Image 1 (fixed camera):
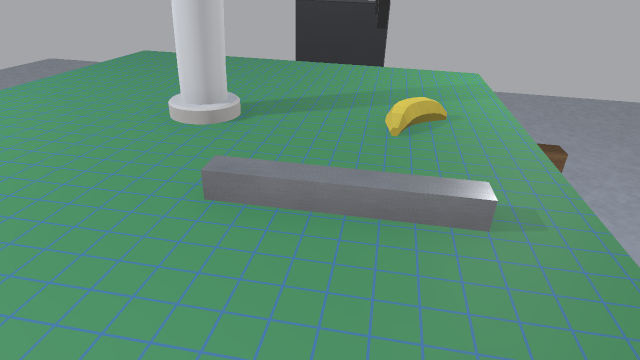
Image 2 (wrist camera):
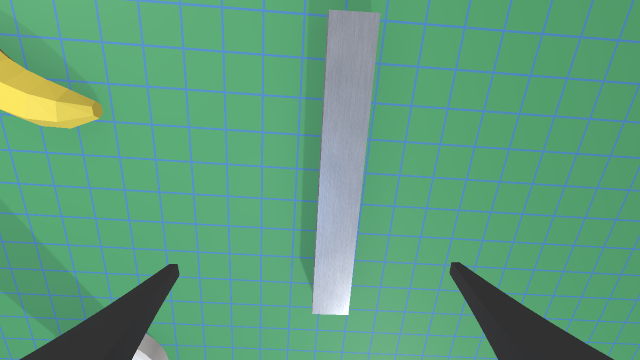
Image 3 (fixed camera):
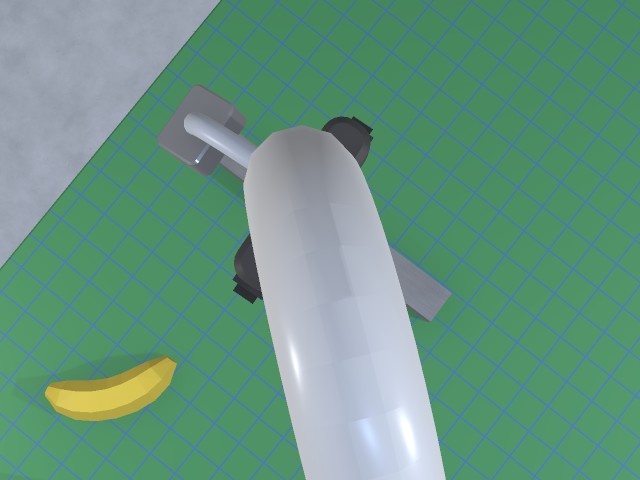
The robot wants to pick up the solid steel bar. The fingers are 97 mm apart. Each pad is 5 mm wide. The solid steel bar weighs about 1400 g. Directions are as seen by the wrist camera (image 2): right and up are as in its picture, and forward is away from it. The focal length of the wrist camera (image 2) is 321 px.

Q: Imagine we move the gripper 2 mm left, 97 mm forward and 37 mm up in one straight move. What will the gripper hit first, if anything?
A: Nothing

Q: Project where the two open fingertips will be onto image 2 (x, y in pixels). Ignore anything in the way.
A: [241, 171] and [388, 171]
